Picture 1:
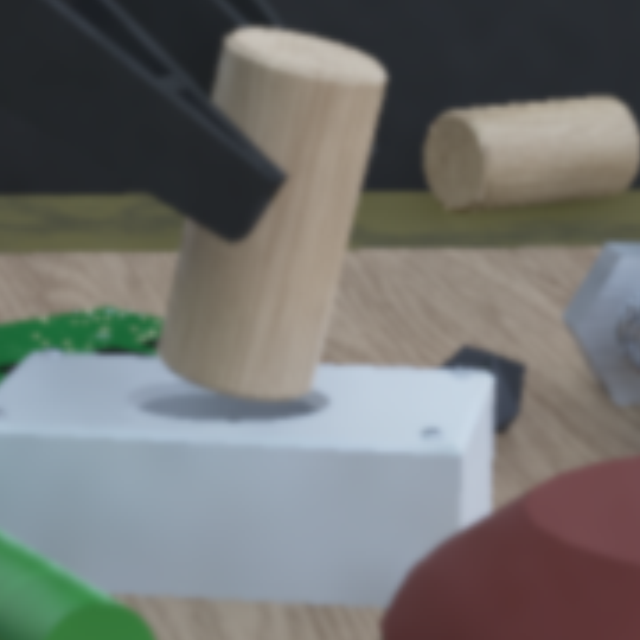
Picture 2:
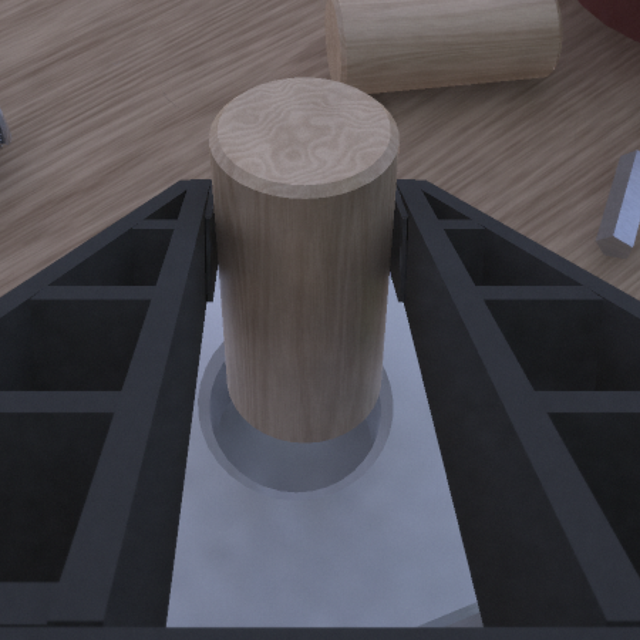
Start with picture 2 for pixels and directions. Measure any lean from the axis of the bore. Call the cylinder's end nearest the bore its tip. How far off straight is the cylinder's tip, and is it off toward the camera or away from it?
13°, toward the camera
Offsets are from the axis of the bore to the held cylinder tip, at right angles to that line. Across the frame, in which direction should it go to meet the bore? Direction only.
left
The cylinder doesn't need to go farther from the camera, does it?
No, it doesn't.
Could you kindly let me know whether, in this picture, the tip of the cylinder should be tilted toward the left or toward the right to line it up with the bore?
The tip should be tilted toward the left.
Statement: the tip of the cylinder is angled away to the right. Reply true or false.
true
